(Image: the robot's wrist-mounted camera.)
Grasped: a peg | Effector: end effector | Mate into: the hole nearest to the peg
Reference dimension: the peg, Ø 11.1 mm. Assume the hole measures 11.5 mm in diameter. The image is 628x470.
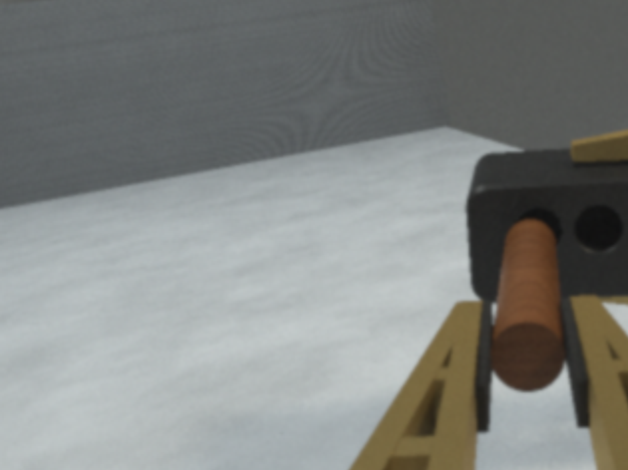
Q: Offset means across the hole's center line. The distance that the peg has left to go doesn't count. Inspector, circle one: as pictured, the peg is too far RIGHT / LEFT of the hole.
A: Left
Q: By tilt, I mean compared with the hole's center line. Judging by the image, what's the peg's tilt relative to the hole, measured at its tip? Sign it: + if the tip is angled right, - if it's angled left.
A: 2°
